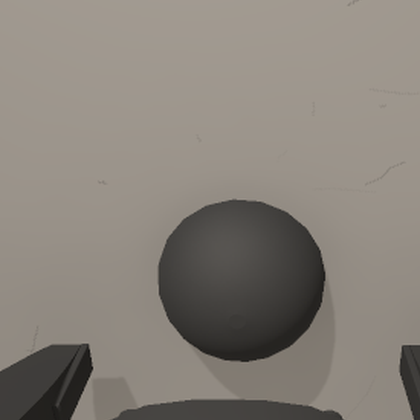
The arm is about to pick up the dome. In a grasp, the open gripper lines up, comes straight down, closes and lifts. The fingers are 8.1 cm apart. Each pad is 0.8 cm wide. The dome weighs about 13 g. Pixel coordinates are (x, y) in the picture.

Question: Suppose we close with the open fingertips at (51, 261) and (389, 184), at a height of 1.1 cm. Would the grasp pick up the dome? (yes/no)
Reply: no
